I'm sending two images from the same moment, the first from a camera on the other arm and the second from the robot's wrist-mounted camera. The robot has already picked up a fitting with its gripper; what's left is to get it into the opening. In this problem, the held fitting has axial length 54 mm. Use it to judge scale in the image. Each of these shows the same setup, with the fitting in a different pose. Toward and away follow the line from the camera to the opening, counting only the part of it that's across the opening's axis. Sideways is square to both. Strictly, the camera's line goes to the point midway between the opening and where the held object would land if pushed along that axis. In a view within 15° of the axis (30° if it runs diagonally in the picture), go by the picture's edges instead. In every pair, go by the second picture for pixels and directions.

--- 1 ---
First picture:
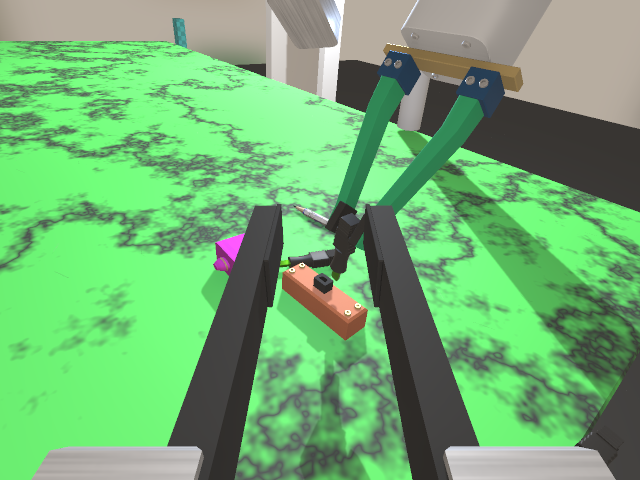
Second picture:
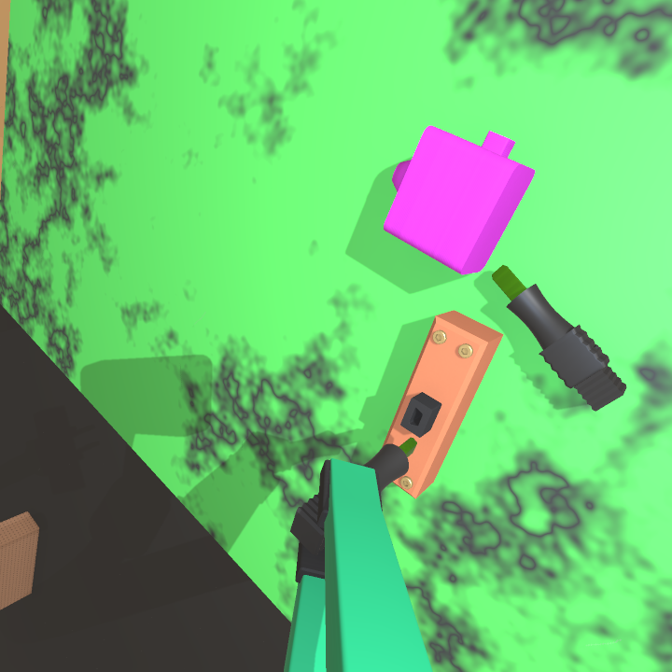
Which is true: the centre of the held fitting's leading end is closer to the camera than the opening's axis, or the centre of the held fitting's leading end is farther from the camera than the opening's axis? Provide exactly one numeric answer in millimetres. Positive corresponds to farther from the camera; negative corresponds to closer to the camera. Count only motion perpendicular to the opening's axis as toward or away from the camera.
5.1
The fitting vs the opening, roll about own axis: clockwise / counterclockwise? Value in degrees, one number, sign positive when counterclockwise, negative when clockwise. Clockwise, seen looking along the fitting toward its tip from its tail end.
-4.2
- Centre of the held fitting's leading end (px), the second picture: (413, 444)
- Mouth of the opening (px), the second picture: (416, 417)

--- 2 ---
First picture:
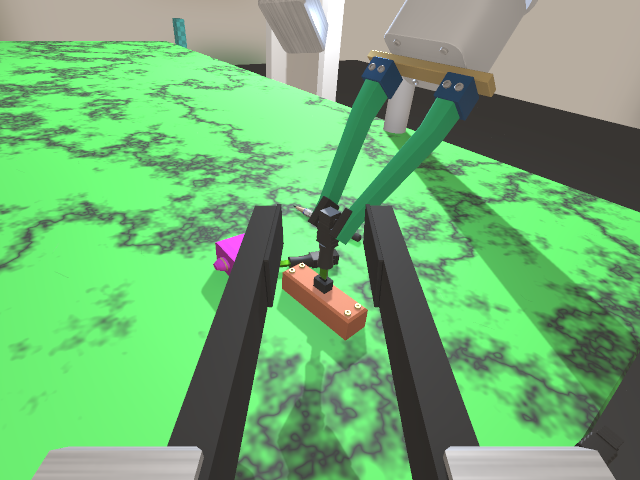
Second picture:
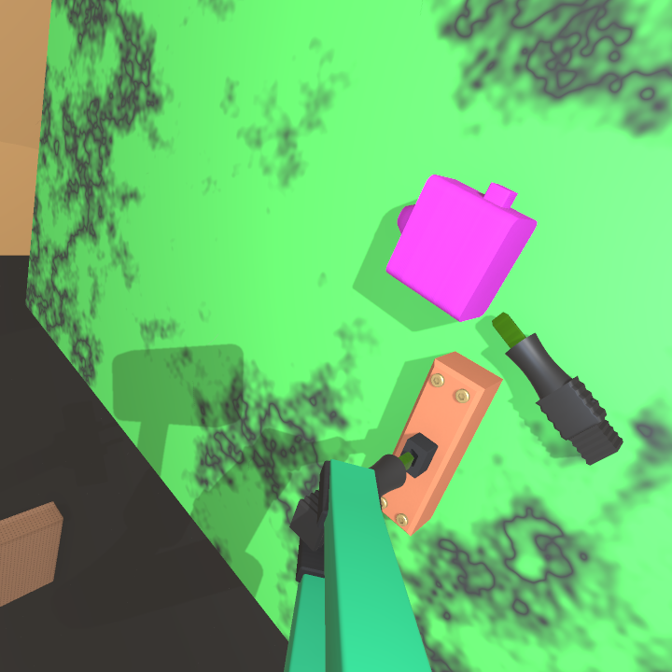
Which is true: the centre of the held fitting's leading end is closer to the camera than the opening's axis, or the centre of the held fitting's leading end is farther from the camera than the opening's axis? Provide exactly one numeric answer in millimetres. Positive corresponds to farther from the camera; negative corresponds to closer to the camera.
0.0
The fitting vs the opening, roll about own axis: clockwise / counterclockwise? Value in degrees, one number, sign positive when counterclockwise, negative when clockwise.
0.0
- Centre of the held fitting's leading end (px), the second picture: (409, 459)
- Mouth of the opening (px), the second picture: (411, 458)
